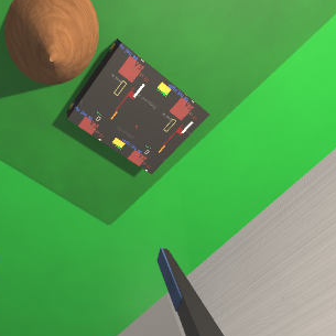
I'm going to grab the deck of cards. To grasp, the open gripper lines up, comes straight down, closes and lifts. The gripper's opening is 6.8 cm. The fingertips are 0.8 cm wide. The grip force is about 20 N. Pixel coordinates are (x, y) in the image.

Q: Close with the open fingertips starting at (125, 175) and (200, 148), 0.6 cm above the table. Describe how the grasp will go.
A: It slips out as the fingers close.
